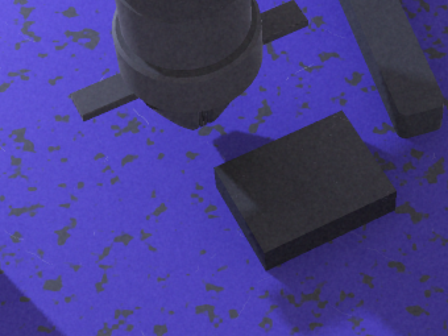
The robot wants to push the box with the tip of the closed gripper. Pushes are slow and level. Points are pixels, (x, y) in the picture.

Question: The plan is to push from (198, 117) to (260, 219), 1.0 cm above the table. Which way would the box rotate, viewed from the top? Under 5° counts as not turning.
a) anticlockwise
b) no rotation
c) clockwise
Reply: a
